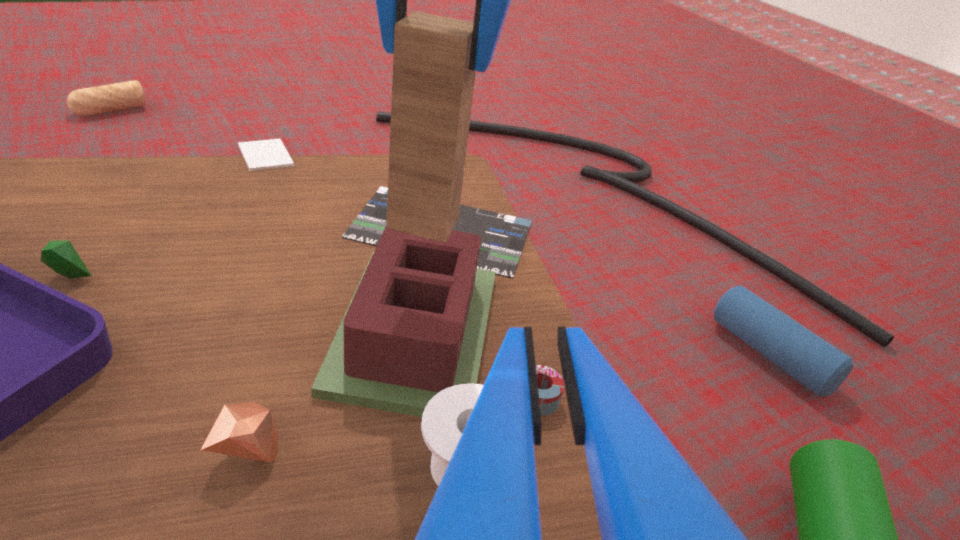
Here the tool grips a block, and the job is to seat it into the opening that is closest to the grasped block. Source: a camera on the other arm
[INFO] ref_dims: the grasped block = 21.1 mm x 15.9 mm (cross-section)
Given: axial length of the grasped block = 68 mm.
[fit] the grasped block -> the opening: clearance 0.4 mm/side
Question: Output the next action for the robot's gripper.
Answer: Roll the block 7° counterclockwise, as seen from its back end. Then slide it straight in.
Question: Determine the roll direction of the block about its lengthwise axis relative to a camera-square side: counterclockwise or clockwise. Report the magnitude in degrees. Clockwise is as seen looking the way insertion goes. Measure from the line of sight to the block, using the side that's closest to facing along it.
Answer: Clockwise, 16°
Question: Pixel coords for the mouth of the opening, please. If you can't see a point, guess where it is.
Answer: (418, 292)
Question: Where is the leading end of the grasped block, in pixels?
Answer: (422, 224)
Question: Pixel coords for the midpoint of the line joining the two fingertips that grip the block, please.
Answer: (436, 60)
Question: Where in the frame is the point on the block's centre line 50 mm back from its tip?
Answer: (434, 84)
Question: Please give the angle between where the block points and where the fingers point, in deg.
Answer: 1°
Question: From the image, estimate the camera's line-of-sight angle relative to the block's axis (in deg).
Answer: 58°
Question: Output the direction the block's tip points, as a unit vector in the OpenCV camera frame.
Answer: [-0.12, 0.81, 0.58]
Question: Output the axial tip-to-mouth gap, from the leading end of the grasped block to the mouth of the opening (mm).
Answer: 30.0 mm
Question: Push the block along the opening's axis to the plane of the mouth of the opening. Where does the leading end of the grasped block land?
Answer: (417, 291)
